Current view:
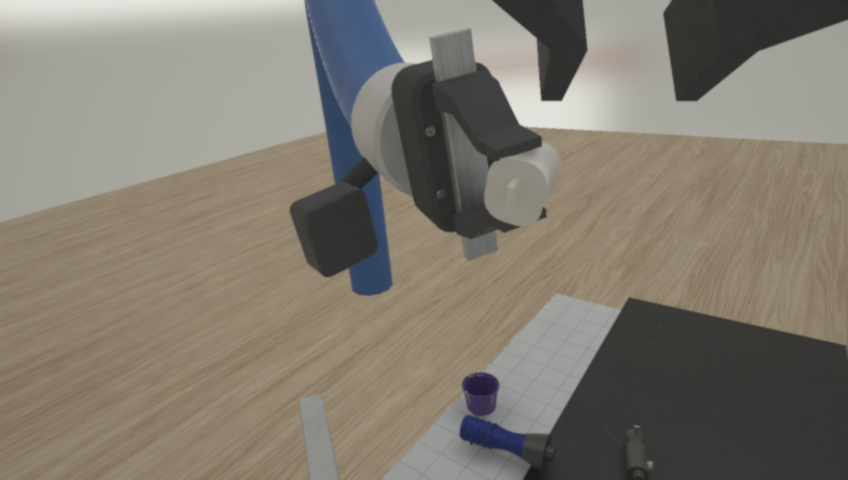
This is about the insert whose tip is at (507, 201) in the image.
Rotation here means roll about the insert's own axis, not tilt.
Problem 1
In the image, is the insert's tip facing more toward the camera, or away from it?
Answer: toward

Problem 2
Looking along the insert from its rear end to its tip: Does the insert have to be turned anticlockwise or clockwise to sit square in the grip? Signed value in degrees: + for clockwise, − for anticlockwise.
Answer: 16
